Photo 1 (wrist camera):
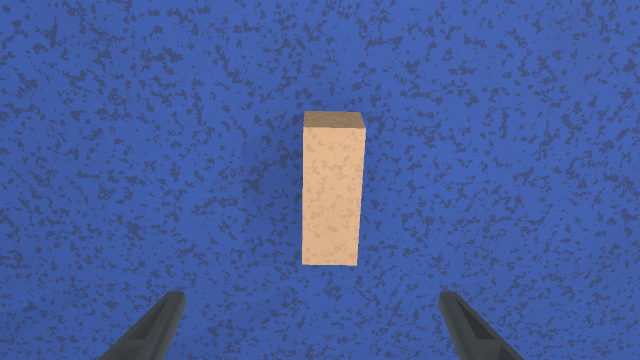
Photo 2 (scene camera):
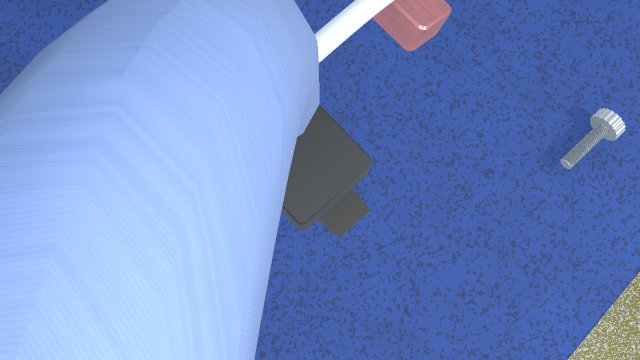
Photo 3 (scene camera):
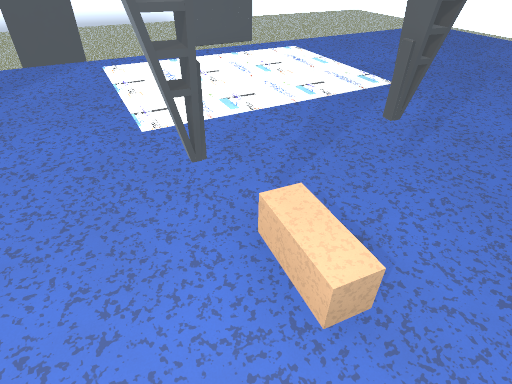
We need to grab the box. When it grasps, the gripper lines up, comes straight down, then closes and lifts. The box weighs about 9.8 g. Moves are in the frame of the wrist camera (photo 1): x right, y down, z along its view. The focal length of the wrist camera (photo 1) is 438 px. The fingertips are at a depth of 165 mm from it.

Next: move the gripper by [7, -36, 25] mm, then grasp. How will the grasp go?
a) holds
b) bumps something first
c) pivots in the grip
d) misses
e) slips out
a

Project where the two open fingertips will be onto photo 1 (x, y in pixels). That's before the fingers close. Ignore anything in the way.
[218, 199] and [438, 200]

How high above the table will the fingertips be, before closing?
19 mm
